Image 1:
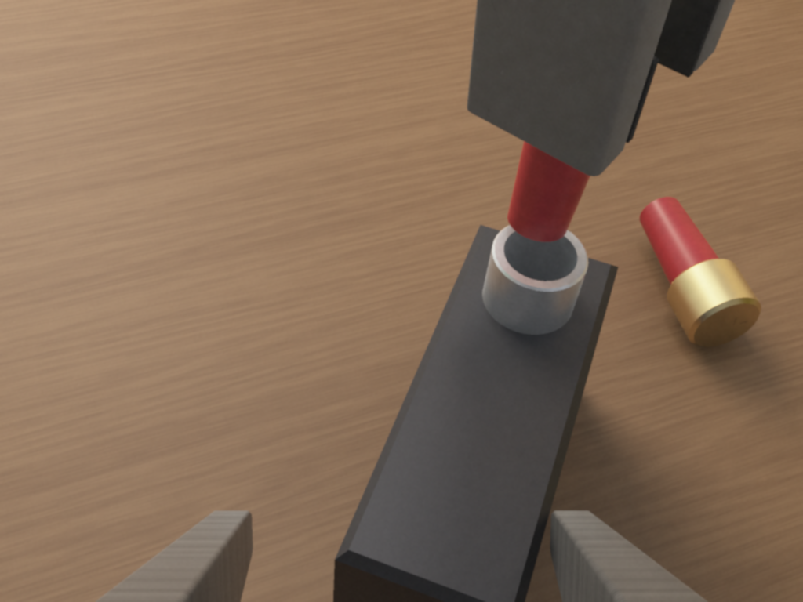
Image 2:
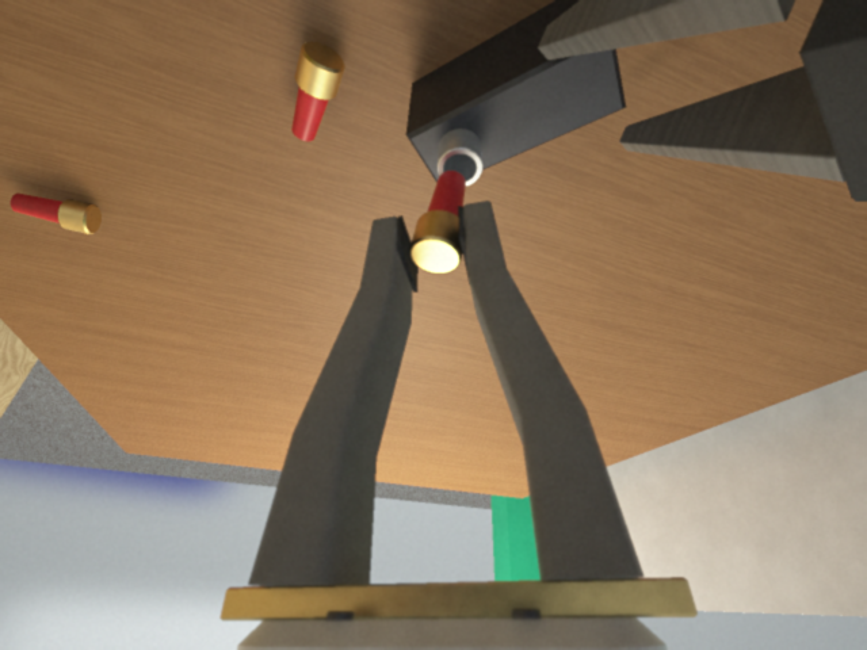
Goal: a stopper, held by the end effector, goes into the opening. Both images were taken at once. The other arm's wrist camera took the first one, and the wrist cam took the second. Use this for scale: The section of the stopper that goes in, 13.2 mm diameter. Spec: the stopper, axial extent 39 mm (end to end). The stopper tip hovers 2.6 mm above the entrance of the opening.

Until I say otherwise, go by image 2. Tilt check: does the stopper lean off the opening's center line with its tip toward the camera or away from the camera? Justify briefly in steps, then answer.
Tip at (451,182)
30 mm back along its center line: (439,237)
If it were straight, that would be at (451,236)
The difference has a component of 2.3 px away from the camera
At about 2.03 px/mm, that's 2.3 / 2.03 = 1.1 mm
Its rear end leans asin(1.1 / 30) = 2° that way, so its tip points toward the camera
Final answer: toward
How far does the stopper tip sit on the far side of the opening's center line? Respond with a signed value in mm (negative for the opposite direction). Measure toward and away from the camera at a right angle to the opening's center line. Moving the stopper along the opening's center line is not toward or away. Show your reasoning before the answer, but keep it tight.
Image 2: tip at (451,182), opening at (460,168)
Image 1: tip at (537,222), opening at (540,253)
Let g be the gap along the axis, d the offset away from image 2's camera, and s the offset to the right in image 2
s ≈ -3.2 mm
In image 2 it looks 4.9 mm out along the axis: 0.58 g + 0.81 d + 0.01 s = 4.9
In image 1 it looks -2.1 mm across the axis (right is positive): -0.87 d - 0.5 s = -2.1
Solving: g = 2.6 mm, d = 4.3 mm
Final answer: +4.3
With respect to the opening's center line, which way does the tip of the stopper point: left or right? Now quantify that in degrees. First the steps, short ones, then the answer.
Tip at (451,182)
30 mm back along its center line: (439,237)
If it were straight, that would be at (451,236)
The difference has a component of 12.1 px left
At about 2.78 px/mm, that's 12.1 / 2.78 = 4.4 mm
Its rear end leans asin(4.4 / 30) = 8° that way, so its tip points right
Final answer: right, 8°
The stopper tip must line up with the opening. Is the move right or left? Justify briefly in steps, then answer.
Tip at (451,182), opening at (460,168)
Gap along the axis ≈ 2.6 mm
Pushed straight in, it lands at (451,178)
Its miss has a component of 8.0 px left
Scale that way ≈ 2.52 px/mm
Offset = 8.0 / 2.52 = 3.2 mm
Final answer: right
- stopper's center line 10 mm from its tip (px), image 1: (551,177)
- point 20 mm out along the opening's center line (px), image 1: (563,171)
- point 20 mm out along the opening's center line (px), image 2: (460,202)
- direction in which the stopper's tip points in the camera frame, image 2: [0.17, -0.84, 0.51]
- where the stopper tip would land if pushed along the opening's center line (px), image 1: (534,232)
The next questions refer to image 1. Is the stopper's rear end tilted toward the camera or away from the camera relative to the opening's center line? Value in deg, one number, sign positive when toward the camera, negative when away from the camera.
-8
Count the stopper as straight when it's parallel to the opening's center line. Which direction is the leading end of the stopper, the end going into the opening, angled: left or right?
left
